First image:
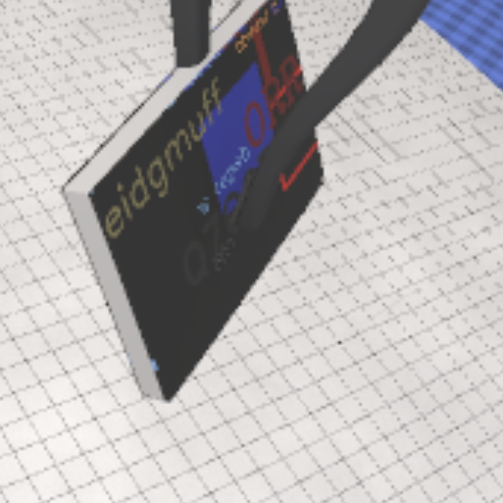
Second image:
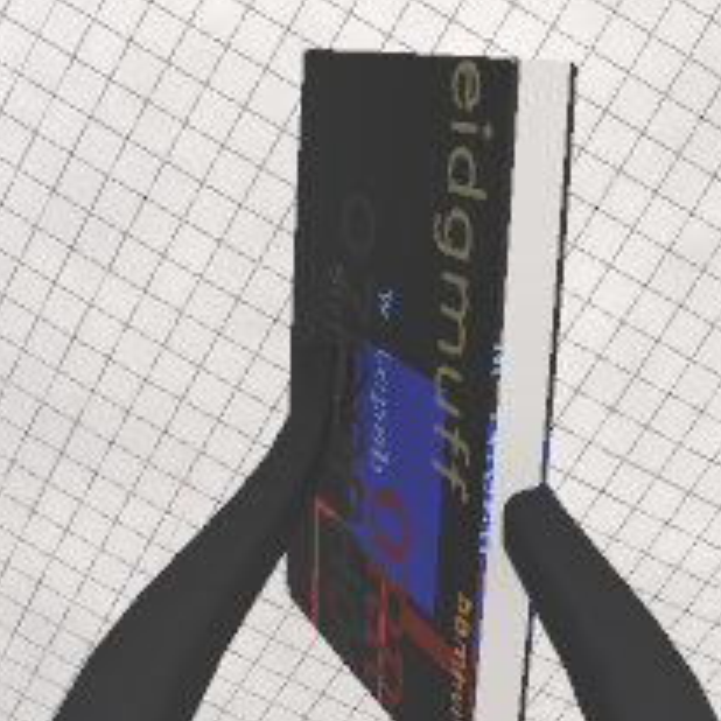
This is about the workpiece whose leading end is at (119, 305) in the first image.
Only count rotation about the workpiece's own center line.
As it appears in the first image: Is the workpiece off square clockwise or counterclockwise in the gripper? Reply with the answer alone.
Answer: counterclockwise
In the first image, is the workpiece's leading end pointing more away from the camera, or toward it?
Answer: toward
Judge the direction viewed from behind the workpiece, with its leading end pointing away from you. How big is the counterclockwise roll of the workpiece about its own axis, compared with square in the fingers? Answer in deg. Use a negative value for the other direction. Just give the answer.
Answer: -26
